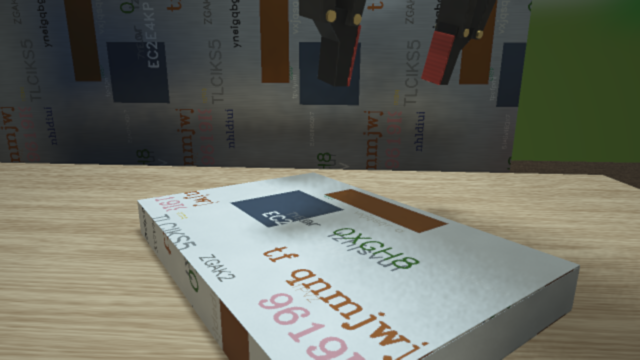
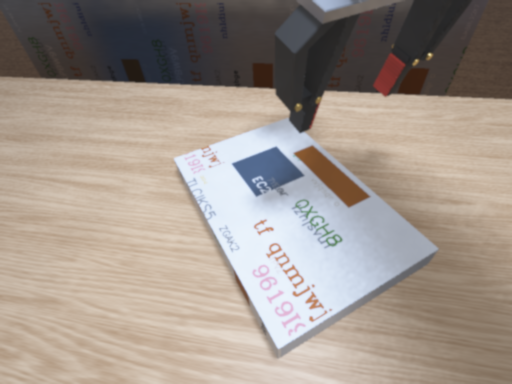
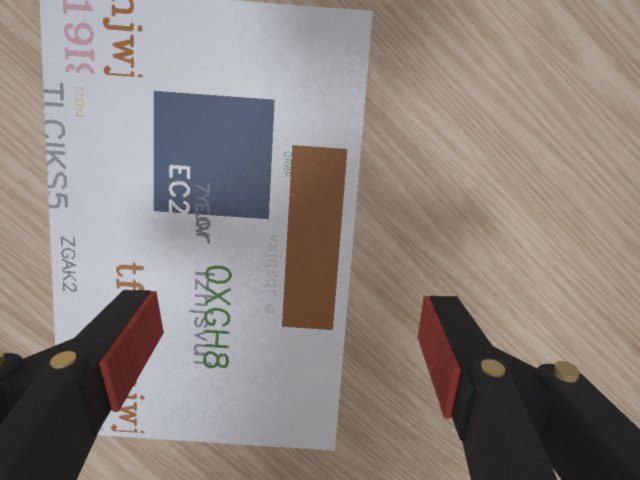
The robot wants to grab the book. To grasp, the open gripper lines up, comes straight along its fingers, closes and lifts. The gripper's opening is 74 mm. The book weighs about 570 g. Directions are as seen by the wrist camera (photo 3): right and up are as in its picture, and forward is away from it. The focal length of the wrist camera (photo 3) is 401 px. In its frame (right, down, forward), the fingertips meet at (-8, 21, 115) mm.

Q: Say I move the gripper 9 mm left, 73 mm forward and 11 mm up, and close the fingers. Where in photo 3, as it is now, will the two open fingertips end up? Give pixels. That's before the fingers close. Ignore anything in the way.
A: (202, 260) and (361, 263)

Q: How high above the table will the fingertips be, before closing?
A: 28 mm

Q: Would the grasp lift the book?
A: No.
